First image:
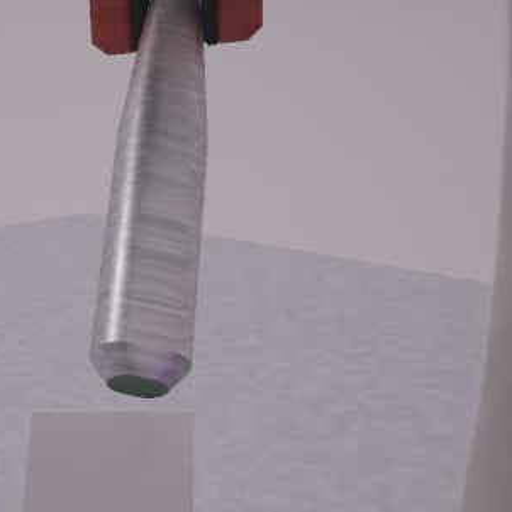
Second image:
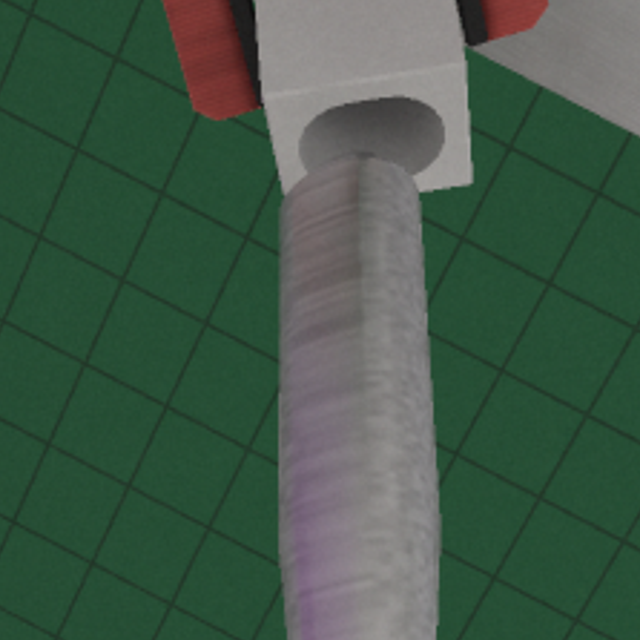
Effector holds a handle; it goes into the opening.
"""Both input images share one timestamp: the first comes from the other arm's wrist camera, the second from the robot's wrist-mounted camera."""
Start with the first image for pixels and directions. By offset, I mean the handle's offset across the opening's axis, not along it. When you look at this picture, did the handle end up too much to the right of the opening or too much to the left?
right
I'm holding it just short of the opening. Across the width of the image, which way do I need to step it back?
To the left.
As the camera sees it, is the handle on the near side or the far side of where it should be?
the near side
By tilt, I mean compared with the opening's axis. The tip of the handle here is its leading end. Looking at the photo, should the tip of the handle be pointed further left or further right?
It should be pointed further right.
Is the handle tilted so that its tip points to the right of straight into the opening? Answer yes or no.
no
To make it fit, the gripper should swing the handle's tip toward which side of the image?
Right
